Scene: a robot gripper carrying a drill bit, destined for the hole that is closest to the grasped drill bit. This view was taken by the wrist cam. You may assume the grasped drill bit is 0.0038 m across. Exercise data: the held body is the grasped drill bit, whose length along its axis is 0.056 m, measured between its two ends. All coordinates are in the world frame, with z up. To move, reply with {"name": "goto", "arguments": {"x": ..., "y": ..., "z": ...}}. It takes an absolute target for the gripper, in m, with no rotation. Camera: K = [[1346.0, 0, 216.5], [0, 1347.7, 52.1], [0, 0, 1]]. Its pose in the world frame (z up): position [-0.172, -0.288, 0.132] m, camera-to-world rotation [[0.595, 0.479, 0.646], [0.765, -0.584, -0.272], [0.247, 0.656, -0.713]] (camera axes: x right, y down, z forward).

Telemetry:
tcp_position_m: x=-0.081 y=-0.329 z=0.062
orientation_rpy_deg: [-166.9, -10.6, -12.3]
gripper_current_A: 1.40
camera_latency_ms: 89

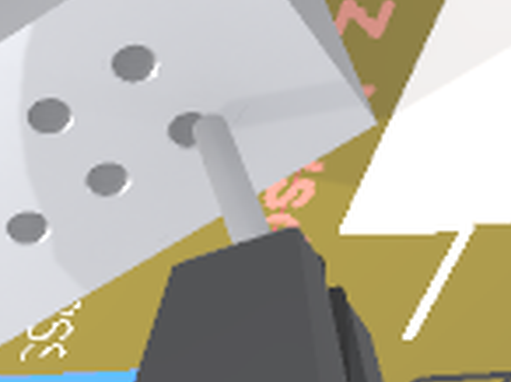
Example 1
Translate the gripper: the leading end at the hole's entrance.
{"name": "goto", "arguments": {"x": -0.081, "y": -0.331, "z": 0.061}}
